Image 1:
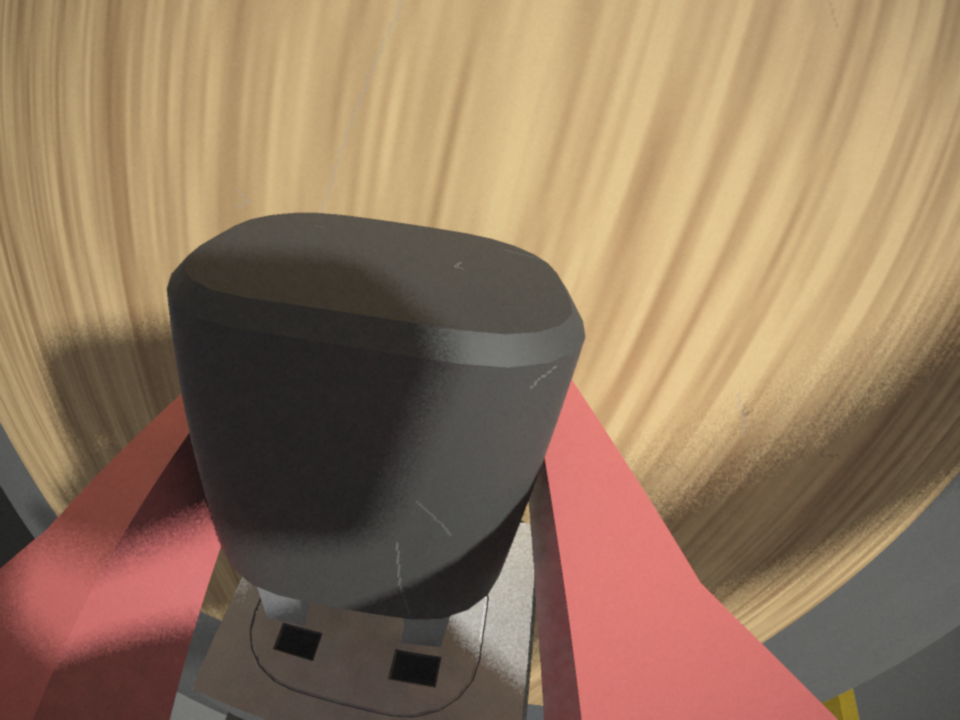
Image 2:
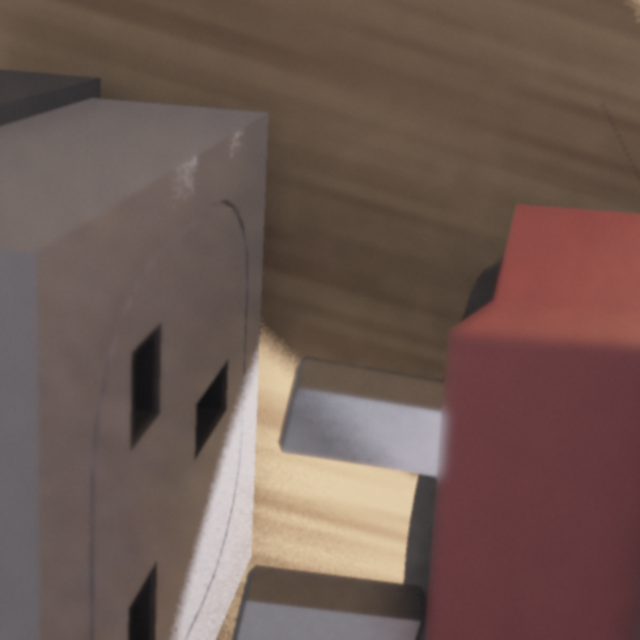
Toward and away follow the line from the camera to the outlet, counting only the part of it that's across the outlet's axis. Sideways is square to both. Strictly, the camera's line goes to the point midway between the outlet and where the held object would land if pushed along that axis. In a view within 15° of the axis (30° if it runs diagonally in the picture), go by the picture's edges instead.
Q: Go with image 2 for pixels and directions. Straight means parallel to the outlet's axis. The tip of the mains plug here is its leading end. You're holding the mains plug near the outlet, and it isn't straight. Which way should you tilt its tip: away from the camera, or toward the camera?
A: away

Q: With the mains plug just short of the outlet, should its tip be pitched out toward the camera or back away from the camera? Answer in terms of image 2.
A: Back away from the camera

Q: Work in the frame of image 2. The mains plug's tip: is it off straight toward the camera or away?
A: Toward, by 10.4°.

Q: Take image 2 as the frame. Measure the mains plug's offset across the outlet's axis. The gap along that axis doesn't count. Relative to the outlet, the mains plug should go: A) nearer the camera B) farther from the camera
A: A

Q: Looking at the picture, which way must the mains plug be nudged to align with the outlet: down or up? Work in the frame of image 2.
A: Down

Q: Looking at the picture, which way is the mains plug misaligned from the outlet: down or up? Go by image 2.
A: Up

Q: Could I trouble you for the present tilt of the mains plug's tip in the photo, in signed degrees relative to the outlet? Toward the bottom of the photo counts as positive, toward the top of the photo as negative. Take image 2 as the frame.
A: -5.2°

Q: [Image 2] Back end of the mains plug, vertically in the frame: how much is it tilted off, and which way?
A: 5.2°, down

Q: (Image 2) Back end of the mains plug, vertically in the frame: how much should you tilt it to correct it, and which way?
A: 5.2°, up
